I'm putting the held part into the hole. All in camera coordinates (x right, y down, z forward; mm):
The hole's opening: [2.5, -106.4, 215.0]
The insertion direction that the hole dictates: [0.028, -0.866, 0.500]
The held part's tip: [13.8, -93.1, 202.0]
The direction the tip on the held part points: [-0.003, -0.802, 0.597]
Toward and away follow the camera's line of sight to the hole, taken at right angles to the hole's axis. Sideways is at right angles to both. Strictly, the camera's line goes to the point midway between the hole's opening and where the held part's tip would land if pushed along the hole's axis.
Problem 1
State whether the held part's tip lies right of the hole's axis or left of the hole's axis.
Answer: Right

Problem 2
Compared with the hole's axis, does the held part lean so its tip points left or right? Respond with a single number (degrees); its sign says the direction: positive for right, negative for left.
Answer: -2

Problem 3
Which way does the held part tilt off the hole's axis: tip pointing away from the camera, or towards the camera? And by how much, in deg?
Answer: Away, 7°

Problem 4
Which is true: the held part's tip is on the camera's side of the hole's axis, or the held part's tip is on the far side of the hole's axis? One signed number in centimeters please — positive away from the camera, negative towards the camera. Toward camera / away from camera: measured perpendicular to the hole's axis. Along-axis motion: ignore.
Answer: -0.43
